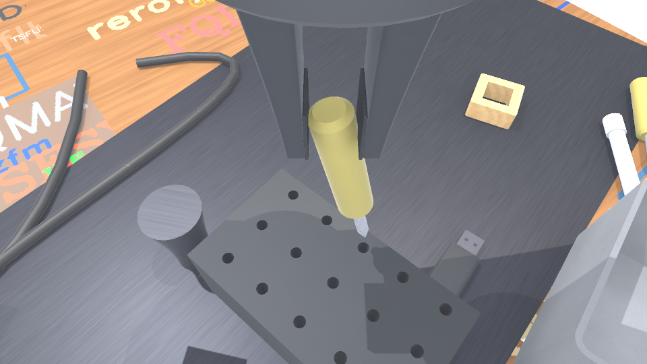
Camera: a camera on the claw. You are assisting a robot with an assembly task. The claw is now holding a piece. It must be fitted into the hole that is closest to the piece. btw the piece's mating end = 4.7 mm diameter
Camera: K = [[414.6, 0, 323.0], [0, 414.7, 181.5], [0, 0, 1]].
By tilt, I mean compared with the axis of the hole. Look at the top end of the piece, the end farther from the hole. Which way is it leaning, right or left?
Left

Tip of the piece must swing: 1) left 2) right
1

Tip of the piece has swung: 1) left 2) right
2

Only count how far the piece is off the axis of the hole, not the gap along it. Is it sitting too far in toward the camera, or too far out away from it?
Too far out away from it

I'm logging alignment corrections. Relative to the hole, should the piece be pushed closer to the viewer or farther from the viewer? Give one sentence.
It should be pushed closer to the viewer.

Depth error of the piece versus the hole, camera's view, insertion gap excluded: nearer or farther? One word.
farther
